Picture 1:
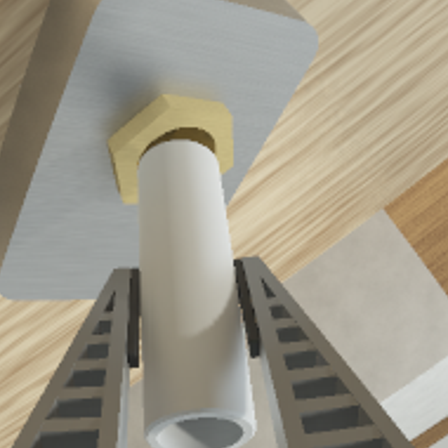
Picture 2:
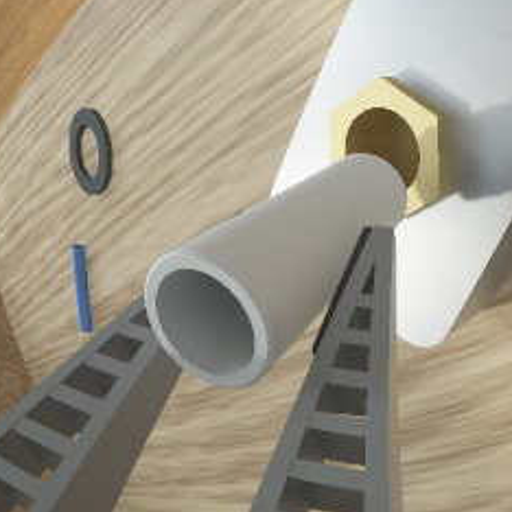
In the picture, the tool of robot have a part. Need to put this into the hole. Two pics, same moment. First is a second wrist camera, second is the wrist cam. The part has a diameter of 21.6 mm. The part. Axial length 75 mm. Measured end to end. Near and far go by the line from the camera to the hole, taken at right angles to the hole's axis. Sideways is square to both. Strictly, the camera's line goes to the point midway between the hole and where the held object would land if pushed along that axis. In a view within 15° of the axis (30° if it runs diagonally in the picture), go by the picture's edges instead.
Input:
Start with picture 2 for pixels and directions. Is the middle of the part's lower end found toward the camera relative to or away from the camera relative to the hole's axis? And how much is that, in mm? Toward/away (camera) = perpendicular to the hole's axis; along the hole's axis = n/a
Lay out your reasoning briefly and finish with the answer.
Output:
Picture 2: tip at (365, 195), hole at (380, 153)
Picture 1: tip at (178, 171), hole at (176, 160)
Let g be the gap along the axis, d the offset away from picture 2's camera, and s the offset downward in picture 2
s ≈ 9.9 mm
In picture 2 it looks 5.8 mm out along the axis: 0.58 g + 0.81 d - 0.04 s = 5.8
In picture 1 it looks 2.7 mm out along the axis: 0.74 g + 0.01 d - 0.67 s = 2.7
Solving: g = 12.6 mm, d = -1.4 mm
Answer: Toward, 1.4 mm
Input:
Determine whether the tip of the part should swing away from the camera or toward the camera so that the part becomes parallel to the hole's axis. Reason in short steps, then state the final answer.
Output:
Tip at (365, 195)
50 mm back along its center line: (277, 265)
If it were straight, that would be at (209, 232)
The difference has a component of 48.1 px toward the camera
At about 3.5 px/mm, that's 48.1 / 3.5 = 13.7 mm
Its back end leans asin(13.7 / 50) = 16° that way, so its tip points away from the camera
Answer: Toward
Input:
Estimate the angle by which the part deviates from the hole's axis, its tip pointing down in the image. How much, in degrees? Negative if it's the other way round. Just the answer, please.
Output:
-9
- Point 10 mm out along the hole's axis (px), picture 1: (190, 183)
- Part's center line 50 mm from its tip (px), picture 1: (191, 329)
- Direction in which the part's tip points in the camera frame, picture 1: [-0.02, -0.69, 0.72]
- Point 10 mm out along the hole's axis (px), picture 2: (358, 156)
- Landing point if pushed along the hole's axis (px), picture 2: (393, 188)
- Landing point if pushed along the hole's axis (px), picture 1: (161, 141)
